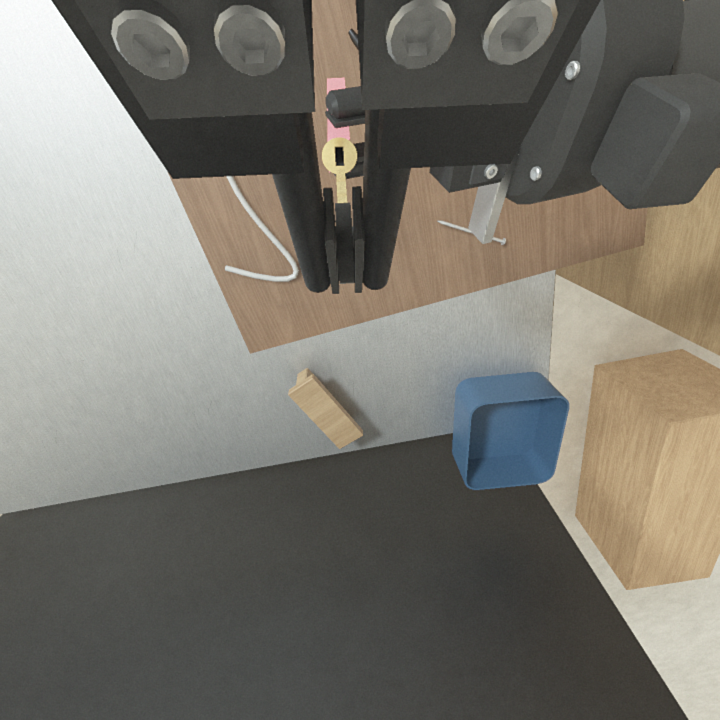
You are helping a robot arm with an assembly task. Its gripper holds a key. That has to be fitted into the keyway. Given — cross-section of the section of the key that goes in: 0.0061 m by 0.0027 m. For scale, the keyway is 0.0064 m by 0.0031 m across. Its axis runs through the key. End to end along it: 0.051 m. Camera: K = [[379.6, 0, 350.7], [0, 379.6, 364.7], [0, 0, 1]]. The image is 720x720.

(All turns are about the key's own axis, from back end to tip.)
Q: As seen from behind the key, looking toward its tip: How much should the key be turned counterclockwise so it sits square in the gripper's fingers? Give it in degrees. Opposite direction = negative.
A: 0
